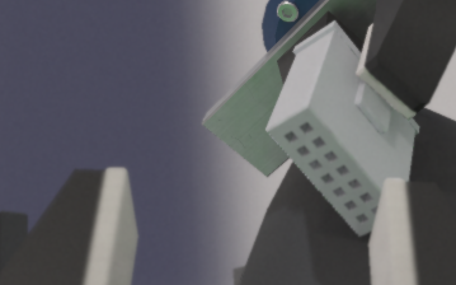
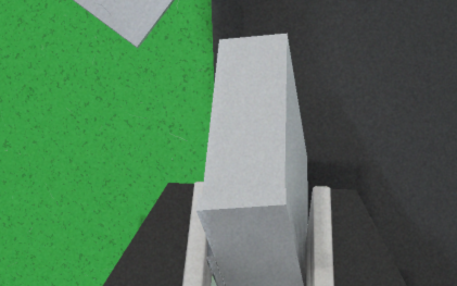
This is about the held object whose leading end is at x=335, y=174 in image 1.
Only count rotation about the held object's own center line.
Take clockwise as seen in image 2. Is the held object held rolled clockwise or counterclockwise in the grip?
counterclockwise
